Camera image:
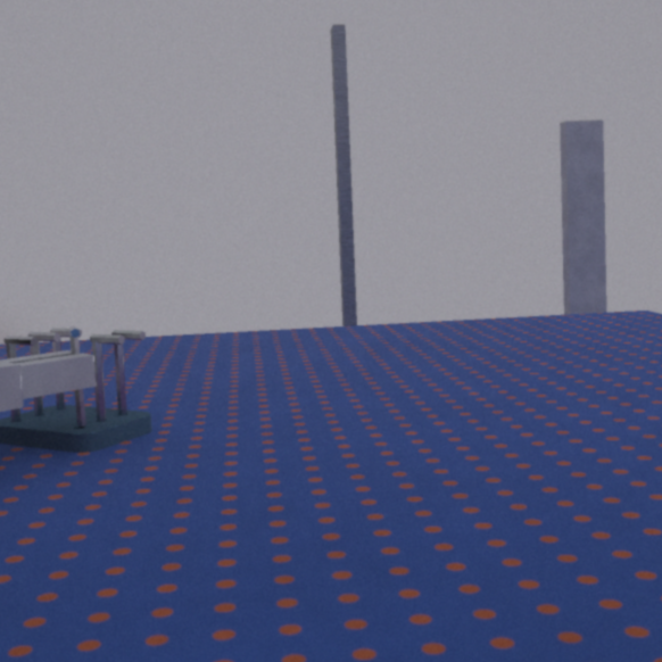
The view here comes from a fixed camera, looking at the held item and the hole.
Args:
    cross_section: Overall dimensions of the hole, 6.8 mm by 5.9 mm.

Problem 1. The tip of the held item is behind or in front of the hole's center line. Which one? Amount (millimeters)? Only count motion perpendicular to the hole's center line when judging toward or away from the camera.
Can't tell exactly from this view: somewhere between 2.0 mm in front and 13.0 mm behind. A closer look or another angle would help.

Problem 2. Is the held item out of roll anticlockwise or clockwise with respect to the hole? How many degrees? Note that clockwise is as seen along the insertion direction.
Unclear from this view: somewhere between 6 degrees clockwise and 47 degrees anticlockwise. A closer look or another angle would help.

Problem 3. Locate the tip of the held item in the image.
[81, 426]

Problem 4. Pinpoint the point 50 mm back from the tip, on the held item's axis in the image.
[74, 347]

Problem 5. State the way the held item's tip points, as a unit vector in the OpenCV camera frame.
[0.07, 1.00, 0.06]

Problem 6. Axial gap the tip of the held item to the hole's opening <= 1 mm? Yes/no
Yes

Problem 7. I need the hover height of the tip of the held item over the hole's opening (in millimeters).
0.2 mm

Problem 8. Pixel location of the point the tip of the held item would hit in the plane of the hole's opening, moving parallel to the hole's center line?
[81, 426]
